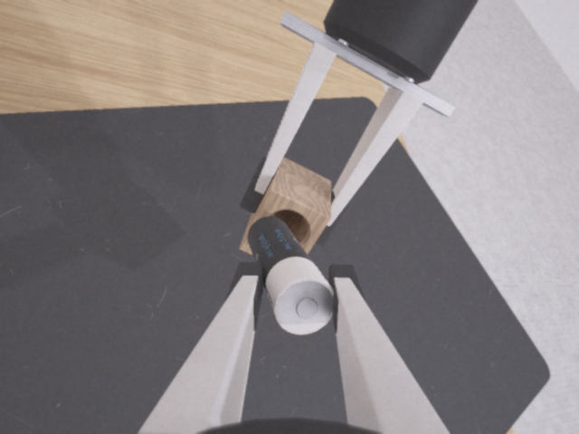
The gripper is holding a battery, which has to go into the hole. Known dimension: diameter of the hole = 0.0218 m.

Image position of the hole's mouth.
(286, 229)
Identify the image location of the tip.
(268, 236)
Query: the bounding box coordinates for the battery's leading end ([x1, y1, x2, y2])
[247, 216, 288, 255]
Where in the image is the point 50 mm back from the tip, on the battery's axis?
(291, 280)
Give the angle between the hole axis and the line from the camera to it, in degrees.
32°
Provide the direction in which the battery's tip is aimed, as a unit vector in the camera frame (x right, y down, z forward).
[-0.22, -0.28, 0.93]
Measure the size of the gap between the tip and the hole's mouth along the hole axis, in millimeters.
7 mm
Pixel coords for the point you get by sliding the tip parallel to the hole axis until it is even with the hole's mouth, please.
(270, 229)
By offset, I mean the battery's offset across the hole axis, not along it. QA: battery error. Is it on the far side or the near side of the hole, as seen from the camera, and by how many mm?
Far side, 2 mm
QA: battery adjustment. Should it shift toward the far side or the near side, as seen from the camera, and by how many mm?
Near side, 2 mm
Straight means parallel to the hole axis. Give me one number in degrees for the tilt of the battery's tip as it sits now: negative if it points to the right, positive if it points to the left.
+15°
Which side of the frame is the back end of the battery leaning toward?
Right
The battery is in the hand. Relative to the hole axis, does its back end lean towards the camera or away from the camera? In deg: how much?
towards, 16°
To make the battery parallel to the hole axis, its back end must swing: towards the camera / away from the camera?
away
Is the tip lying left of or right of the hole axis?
left
